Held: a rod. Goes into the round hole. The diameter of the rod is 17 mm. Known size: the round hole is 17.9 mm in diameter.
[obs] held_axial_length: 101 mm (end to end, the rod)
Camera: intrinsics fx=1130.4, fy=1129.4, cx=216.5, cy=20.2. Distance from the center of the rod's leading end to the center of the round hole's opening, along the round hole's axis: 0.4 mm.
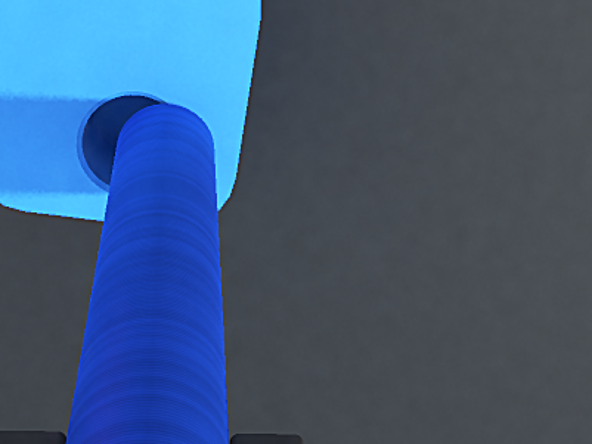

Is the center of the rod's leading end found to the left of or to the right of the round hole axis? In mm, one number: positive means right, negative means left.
5.7
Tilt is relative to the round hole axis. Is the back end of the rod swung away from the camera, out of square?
Yes
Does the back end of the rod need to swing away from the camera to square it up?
No
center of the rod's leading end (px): (165, 149)
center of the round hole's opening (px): (132, 145)
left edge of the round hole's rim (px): (81, 139)
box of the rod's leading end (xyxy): [116, 103, 214, 194]
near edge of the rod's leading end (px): (171, 104)
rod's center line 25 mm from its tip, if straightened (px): (161, 206)
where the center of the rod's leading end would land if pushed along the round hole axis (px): (165, 148)
